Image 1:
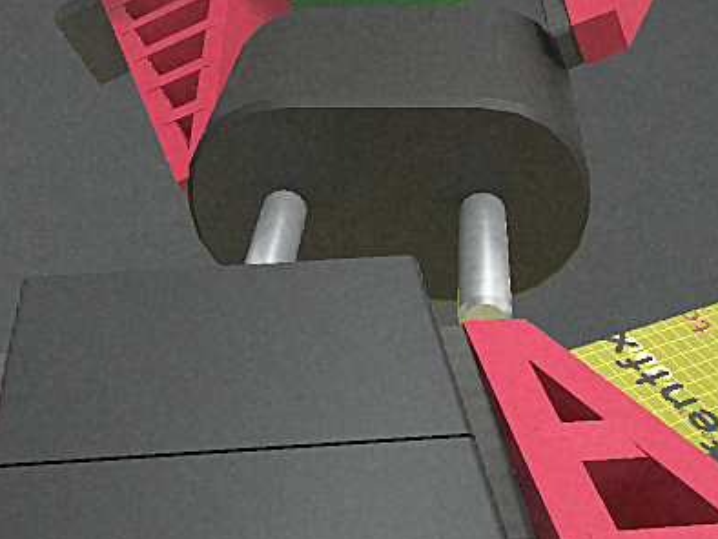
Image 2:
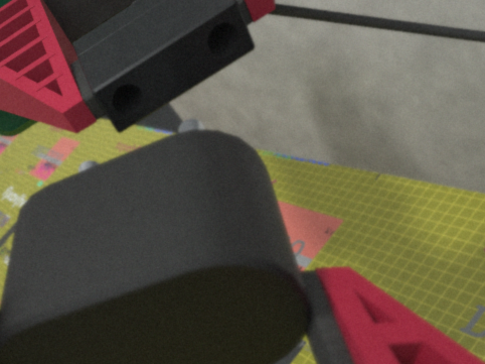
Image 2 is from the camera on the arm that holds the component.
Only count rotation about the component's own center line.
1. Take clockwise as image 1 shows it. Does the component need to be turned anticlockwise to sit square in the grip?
yes

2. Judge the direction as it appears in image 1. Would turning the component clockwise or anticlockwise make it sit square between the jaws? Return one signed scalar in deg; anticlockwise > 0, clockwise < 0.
23

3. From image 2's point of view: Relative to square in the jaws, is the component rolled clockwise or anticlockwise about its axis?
anticlockwise
